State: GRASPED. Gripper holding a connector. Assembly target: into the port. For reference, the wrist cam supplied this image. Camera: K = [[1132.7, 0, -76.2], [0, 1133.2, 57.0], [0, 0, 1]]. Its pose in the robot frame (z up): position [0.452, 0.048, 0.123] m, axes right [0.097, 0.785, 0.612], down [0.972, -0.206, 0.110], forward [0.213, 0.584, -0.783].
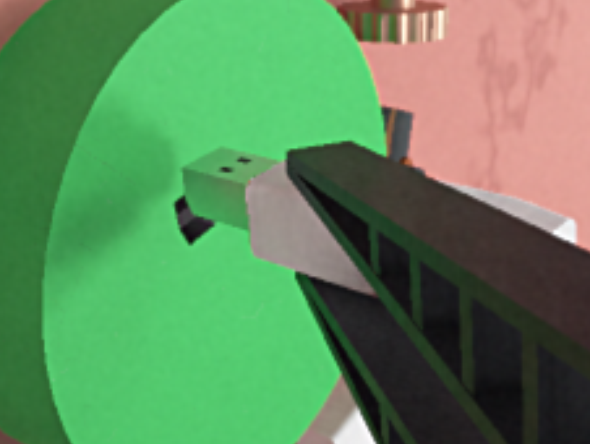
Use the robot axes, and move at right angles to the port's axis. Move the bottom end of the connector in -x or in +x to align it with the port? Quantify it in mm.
+x, 7.5 mm
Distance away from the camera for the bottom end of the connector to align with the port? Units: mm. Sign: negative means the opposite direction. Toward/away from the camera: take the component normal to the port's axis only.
8.5
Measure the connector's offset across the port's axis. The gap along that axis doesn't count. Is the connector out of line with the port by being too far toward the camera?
Yes
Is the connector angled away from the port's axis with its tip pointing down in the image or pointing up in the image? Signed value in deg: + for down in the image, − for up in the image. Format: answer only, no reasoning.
-1
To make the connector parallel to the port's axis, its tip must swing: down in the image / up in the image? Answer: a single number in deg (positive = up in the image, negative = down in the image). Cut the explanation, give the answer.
-1
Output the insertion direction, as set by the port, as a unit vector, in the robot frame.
[0.00, 0.00, -1.00]
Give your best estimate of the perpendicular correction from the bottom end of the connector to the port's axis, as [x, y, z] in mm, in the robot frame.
[7.5, 5.8, 0.0]
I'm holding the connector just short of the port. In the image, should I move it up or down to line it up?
down
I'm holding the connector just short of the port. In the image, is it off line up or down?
up
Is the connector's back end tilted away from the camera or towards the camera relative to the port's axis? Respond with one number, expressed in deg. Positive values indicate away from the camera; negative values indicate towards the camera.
-1
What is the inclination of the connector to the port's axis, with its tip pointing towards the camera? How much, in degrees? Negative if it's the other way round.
-1
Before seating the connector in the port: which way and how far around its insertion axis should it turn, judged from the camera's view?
counterclockwise 7°
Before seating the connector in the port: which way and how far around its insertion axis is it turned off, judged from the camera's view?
clockwise 7°
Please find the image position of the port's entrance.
[197, 211]
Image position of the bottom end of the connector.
[202, 181]
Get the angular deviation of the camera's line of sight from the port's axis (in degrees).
53°
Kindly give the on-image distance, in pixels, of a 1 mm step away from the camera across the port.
4.3
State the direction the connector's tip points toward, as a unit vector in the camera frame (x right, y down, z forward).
[-0.59, -0.13, 0.79]
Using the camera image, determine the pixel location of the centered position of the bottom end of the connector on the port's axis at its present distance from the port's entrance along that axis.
[232, 221]
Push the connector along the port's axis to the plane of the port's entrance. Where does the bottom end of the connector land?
[167, 172]
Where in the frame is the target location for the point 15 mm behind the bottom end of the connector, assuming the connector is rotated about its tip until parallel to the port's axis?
[300, 205]
